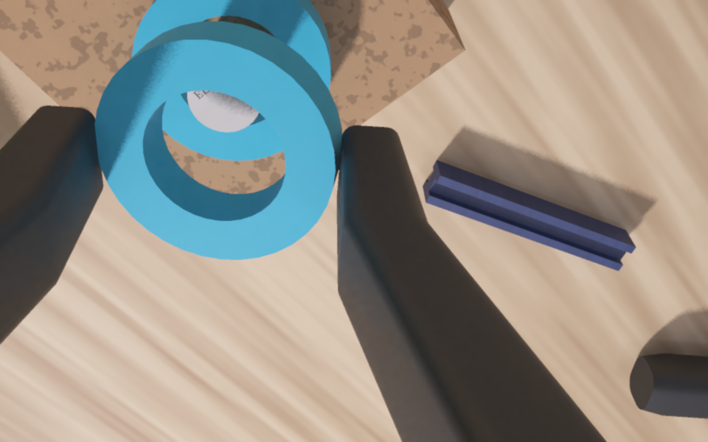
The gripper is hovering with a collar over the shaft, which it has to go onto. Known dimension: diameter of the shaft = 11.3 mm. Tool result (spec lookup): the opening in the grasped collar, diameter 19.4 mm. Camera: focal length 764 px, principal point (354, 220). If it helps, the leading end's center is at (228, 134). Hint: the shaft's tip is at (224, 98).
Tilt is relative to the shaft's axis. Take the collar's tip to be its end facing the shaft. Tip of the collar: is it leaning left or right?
Right.

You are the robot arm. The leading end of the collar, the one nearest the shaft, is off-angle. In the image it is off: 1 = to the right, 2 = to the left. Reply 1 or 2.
1
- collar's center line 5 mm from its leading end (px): (219, 150)
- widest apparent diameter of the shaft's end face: 75 px
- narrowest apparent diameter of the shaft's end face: 66 px
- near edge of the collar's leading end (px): (259, 29)
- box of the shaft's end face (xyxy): [187, 64, 261, 132]
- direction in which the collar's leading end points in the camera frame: [0.12, -0.53, 0.84]
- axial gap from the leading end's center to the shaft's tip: 11.7 mm
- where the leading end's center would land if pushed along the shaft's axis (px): (237, 101)
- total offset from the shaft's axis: 2.1 mm
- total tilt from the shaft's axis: 8°
